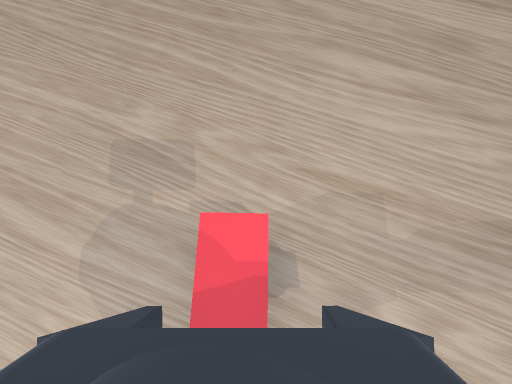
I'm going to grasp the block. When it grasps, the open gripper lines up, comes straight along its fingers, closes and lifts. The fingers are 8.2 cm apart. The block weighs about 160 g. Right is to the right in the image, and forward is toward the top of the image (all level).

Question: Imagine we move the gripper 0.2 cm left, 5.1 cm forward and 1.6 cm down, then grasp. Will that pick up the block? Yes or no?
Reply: Yes

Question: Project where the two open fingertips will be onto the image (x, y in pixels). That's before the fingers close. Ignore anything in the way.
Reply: [176, 227] and [307, 226]

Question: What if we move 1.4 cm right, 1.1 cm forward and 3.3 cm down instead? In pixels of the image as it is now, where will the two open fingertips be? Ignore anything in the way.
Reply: [202, 294] and [332, 294]
